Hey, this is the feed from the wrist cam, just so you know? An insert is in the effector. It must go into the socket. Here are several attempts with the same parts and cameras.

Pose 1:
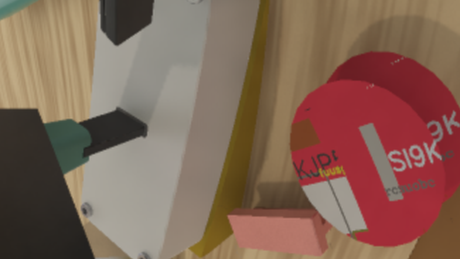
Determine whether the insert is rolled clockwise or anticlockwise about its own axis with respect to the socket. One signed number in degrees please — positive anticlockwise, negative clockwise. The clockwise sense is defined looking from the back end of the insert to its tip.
0
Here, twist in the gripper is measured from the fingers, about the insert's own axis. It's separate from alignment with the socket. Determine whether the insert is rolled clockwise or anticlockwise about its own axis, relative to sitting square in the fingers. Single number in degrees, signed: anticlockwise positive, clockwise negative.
0
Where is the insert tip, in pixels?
[130, 122]
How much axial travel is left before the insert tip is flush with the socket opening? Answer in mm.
0 mm

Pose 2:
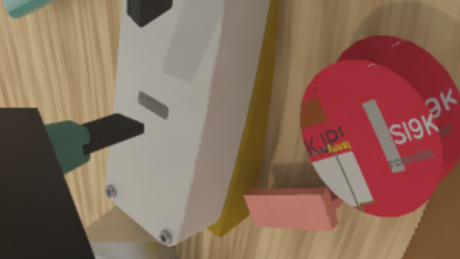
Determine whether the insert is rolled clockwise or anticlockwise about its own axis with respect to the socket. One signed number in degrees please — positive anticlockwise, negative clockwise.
8
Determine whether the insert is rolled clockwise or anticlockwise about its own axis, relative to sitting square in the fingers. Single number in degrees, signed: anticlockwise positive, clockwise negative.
9
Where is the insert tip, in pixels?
[130, 122]
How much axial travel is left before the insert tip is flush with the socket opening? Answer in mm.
16 mm

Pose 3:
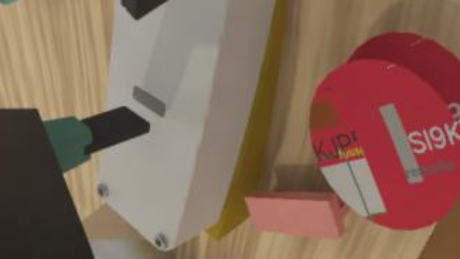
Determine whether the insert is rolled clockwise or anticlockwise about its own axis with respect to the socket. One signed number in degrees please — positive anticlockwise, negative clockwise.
1
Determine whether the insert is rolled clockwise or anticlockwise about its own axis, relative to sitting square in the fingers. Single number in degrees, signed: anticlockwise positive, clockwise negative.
0
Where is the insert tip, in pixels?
[137, 118]
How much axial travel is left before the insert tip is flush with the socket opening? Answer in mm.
6 mm

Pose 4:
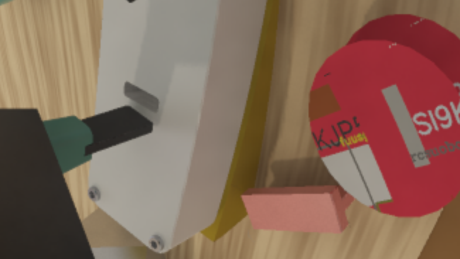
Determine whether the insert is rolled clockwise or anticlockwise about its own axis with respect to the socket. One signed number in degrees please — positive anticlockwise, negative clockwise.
-1
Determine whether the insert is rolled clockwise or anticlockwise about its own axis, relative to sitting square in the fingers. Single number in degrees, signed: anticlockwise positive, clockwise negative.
0
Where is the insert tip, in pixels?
[140, 118]
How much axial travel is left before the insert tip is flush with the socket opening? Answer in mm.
1 mm

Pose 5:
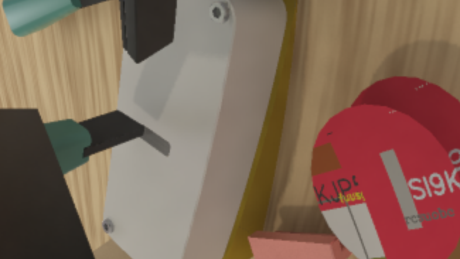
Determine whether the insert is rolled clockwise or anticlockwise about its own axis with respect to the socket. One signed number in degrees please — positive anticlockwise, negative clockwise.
-1
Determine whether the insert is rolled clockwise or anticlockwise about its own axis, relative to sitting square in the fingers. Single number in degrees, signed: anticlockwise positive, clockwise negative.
0
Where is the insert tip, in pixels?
[130, 122]
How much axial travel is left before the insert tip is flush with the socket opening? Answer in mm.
5 mm
